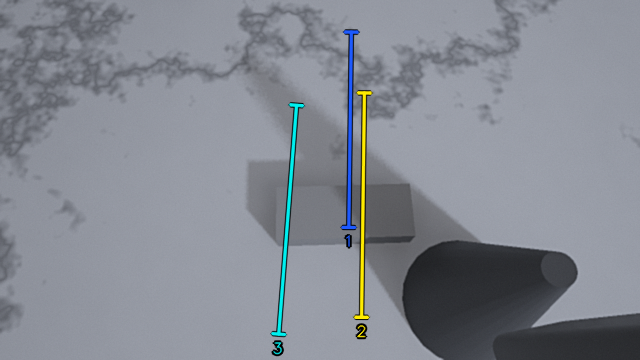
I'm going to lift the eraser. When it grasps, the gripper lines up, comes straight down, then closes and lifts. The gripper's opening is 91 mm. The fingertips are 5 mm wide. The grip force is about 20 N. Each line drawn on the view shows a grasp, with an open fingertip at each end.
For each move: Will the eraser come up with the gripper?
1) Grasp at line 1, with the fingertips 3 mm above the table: No
